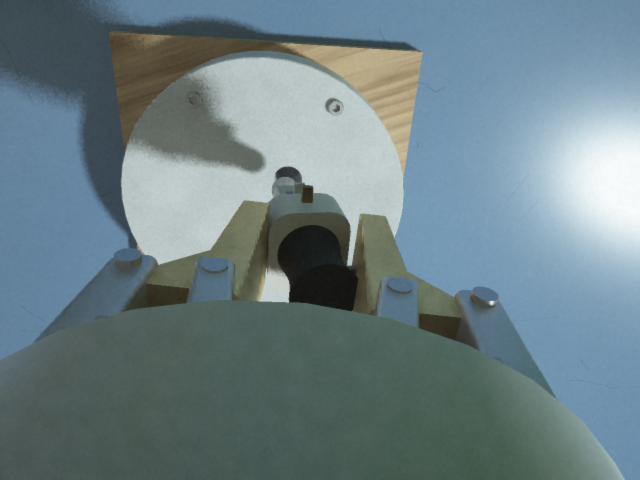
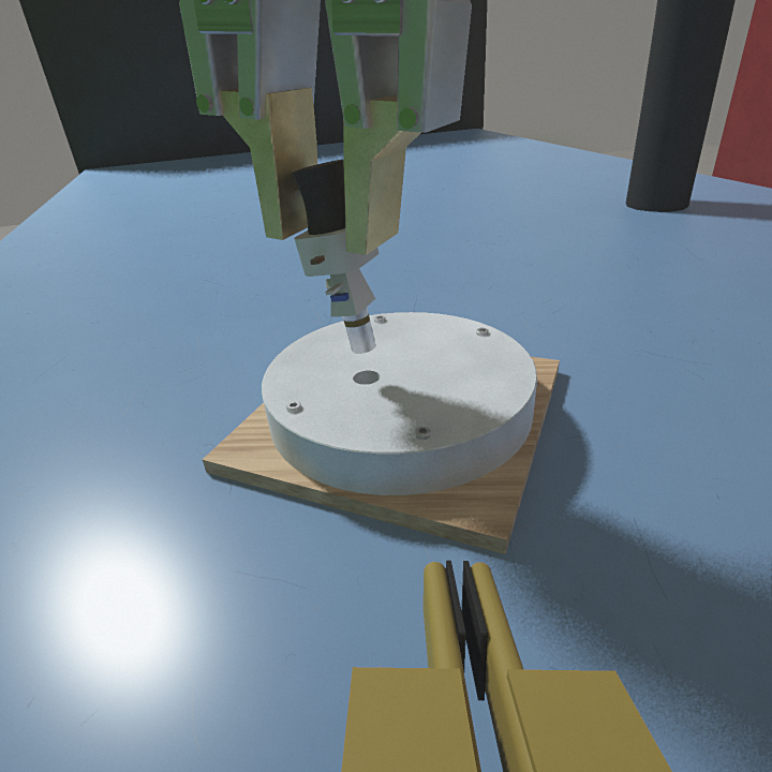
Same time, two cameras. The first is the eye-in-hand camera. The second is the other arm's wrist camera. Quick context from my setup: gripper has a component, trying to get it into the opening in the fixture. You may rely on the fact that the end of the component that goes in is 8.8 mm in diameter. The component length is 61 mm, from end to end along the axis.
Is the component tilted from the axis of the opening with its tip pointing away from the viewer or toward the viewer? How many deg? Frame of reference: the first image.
0 deg

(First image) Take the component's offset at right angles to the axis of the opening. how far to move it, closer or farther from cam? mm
farther, 1.6 mm

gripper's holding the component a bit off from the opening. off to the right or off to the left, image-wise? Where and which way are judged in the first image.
to the left

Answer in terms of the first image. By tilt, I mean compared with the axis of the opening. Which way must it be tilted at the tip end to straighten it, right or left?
right

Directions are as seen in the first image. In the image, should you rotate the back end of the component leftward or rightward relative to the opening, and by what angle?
Leftward, 10°

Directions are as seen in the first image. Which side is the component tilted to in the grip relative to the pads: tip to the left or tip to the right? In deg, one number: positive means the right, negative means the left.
-14
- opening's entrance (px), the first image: (287, 179)
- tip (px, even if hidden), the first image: (284, 189)
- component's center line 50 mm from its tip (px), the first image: (315, 269)
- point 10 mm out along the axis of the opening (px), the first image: (287, 190)
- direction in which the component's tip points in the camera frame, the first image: [-0.21, -0.48, 0.85]
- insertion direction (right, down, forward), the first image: [-0.04, -0.47, 0.88]
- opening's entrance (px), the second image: (366, 377)
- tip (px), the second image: (364, 348)
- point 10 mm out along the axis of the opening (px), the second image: (364, 353)
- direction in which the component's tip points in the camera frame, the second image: [0.21, 0.87, 0.45]
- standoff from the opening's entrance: 12.9 mm
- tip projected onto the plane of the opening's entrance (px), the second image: (367, 380)
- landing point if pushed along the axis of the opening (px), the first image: (285, 175)
